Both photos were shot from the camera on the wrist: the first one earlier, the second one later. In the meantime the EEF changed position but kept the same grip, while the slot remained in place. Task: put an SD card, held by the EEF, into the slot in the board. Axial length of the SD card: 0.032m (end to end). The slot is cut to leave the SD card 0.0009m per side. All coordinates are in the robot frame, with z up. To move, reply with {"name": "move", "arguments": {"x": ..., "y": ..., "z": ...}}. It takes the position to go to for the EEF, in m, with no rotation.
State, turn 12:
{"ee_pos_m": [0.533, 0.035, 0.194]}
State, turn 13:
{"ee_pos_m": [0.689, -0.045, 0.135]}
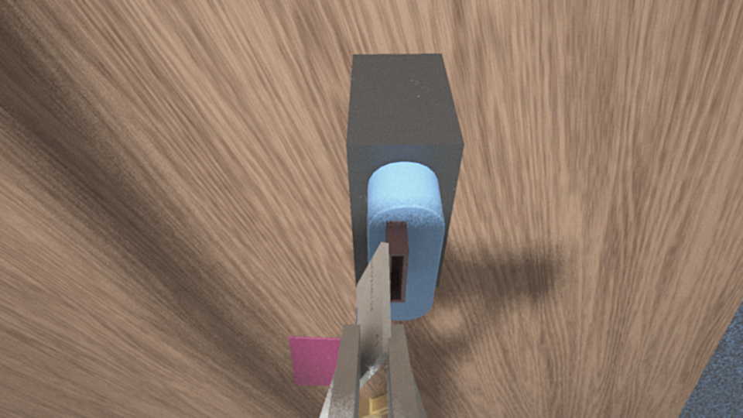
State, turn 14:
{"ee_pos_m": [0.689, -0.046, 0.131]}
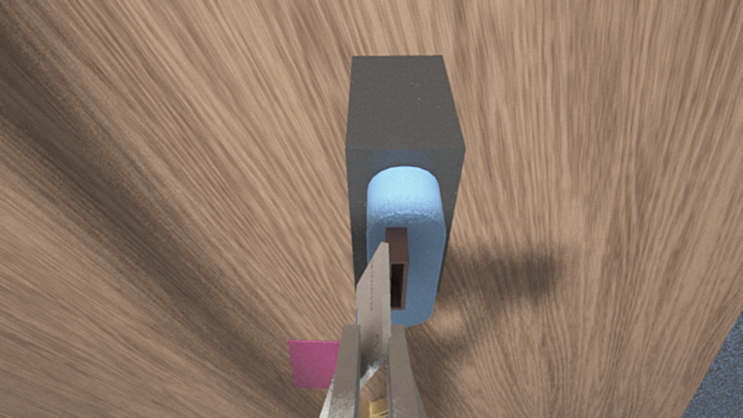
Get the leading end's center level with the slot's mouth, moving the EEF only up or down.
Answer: {"name": "move", "arguments": {"x": 0.689, "y": -0.046, "z": 0.128}}
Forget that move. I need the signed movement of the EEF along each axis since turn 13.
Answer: [0.000, -0.001, -0.004]
